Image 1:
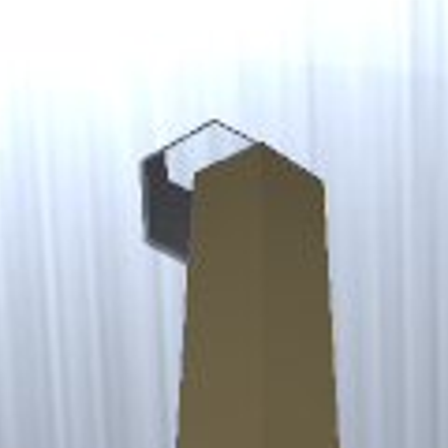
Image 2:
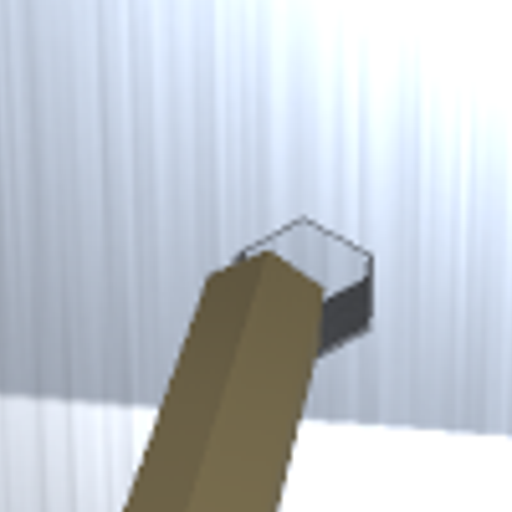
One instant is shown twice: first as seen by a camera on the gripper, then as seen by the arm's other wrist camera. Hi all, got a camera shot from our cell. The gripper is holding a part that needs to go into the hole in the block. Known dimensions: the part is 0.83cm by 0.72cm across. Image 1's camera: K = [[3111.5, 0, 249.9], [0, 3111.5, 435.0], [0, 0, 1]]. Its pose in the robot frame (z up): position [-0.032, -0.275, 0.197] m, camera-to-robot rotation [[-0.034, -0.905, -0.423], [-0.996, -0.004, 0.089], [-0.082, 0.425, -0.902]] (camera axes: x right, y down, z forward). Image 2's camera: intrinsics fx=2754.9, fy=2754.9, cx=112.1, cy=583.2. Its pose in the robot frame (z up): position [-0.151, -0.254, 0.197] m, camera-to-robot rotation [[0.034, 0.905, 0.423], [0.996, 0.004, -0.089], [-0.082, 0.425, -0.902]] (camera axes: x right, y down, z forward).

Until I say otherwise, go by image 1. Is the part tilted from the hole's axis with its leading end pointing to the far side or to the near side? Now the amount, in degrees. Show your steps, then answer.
If it were straight, the part would be seen about 22° from end-on
It's seen about 19° from end-on
Its back end leans 22 - 19 = 3° to the near side, so its leading end points to the far side
Answer: far side, 3°
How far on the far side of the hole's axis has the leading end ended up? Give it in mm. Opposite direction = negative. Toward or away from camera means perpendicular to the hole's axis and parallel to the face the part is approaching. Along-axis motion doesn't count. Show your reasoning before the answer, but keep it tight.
Image 1: leading end at [256, 209], hole at [217, 202]
Image 2: leading end at [264, 309], hole at [303, 293]
Let g be the gap along the axis, d the offset away from image 1's camera, and s the offset to the right in image 1
s ≈ 2.2 mm
In image 1 it looks -0.1 mm out along the axis: 0.37 g + 0.93 d - 0.02 s = -0.1
In image 2 it looks 1.1 mm out along the axis: 0.33 g - 0.93 d - 0.18 s = 1.1
Solving: g = 2.1 mm, d = -0.9 mm
Answer: -0.9
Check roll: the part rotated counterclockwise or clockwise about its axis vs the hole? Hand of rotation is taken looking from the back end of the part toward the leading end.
clockwise
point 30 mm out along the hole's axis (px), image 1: [160, 425]
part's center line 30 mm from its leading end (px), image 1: [255, 413]
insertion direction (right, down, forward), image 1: [0.08, -0.42, 0.90]
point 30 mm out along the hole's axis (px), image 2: [292, 480]
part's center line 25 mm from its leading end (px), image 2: [212, 481]
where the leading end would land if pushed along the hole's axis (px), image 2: [265, 298]
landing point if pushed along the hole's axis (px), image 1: [259, 196]
